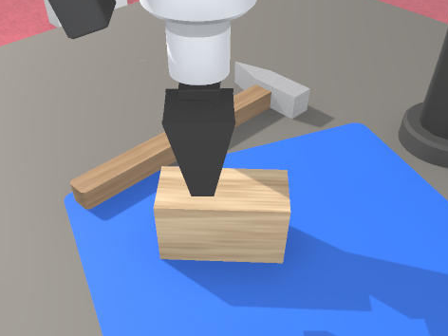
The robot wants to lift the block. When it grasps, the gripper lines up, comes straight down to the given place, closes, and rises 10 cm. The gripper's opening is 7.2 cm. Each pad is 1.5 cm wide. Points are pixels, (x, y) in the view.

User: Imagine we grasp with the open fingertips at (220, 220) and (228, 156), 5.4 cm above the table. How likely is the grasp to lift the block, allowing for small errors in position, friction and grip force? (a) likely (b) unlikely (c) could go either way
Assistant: c
